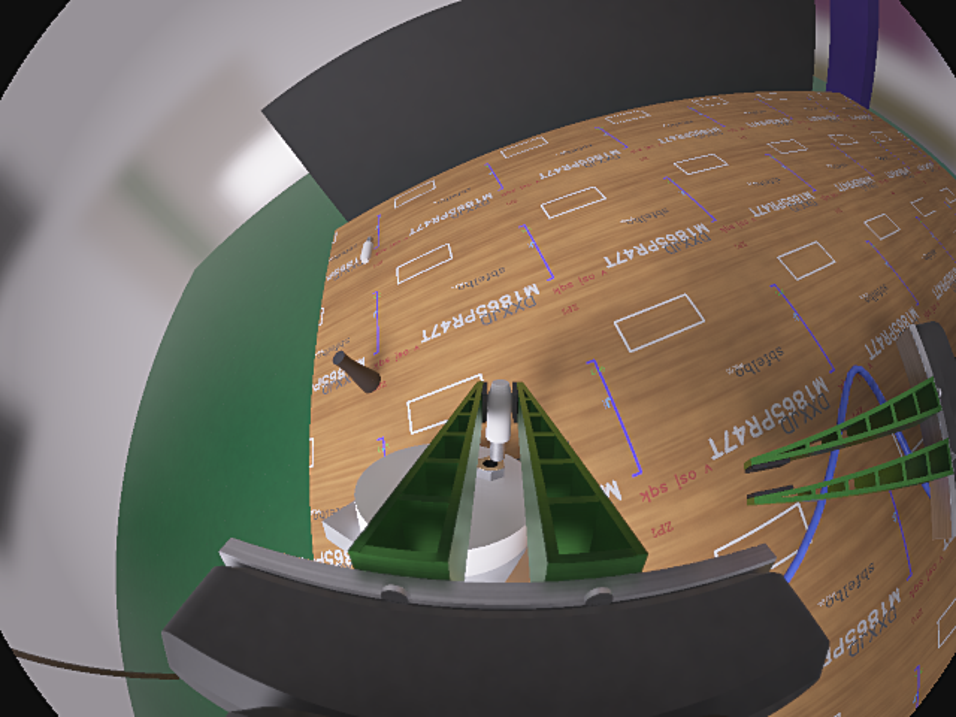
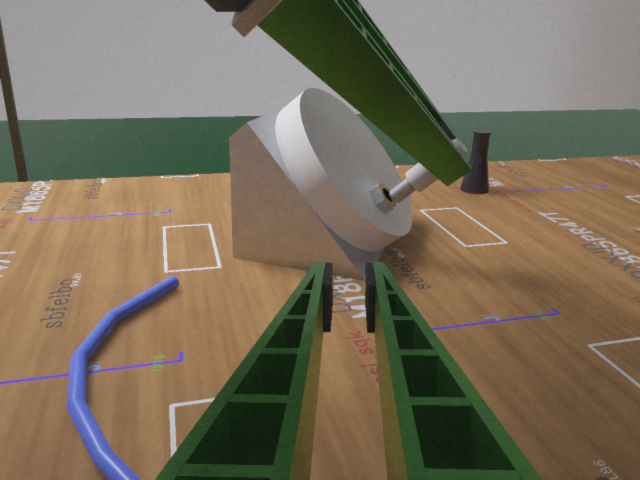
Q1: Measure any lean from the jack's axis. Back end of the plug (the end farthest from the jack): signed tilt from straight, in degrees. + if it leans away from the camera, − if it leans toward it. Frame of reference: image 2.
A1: -2.2°
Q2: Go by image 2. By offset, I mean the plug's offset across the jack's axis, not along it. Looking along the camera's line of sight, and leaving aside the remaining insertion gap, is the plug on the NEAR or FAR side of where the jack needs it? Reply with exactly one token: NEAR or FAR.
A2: NEAR
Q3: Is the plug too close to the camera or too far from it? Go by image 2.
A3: Too close
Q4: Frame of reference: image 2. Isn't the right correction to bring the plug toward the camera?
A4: No
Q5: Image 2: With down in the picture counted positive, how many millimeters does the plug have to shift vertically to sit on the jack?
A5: -3 mm
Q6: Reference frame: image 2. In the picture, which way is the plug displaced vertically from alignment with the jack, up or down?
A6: Down
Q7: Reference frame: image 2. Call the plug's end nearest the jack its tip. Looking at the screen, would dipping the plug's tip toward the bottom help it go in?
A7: No
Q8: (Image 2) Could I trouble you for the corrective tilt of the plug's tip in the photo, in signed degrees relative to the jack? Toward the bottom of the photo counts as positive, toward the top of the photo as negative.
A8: -4.0°
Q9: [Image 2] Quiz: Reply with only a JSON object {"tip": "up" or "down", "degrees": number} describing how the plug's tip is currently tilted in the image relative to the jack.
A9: {"tip": "down", "degrees": 4.0}
